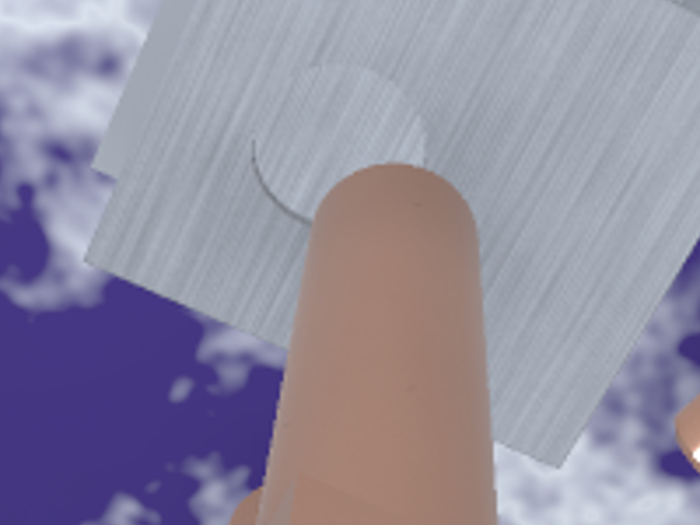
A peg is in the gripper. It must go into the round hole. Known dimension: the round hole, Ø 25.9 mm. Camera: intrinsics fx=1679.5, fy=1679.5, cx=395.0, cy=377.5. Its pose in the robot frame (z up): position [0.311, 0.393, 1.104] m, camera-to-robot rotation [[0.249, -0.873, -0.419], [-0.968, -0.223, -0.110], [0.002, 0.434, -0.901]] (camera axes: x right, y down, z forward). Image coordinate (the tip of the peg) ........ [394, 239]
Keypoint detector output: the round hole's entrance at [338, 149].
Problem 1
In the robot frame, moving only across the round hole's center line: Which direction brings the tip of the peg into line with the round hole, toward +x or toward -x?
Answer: +x

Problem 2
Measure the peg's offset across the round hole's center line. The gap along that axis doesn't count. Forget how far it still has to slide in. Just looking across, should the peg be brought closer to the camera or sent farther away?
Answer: closer

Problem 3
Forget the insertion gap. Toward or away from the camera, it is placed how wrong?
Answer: Too far away from the camera

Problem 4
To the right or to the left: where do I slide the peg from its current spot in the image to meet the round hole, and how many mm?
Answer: To the left, 9 mm

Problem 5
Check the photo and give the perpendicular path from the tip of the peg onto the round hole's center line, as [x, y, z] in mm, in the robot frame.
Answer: [10.7, 11.2, 0.0]

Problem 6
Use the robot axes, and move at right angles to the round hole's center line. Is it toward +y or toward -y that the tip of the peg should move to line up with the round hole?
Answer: +y

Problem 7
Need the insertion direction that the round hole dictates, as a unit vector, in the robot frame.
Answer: [0.00, 0.00, -1.00]

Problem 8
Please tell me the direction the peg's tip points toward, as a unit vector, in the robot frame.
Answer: [0.01, -0.02, -1.00]

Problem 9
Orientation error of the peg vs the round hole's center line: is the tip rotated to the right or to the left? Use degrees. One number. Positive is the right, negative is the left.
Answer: 1

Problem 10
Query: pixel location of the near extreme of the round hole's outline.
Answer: [341, 64]

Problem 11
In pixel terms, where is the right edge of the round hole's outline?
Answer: [426, 153]

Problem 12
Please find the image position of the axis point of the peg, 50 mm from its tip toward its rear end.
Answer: [385, 385]

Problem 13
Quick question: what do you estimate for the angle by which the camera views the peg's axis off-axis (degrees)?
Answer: 21°

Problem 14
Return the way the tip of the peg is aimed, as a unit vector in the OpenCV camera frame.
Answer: [0.02, -0.43, 0.90]

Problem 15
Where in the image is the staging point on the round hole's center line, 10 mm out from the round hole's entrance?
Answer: [336, 171]

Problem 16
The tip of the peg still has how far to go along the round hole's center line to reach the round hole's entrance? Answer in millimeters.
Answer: 3 mm

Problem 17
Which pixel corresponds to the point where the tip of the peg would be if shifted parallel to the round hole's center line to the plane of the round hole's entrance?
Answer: [394, 233]
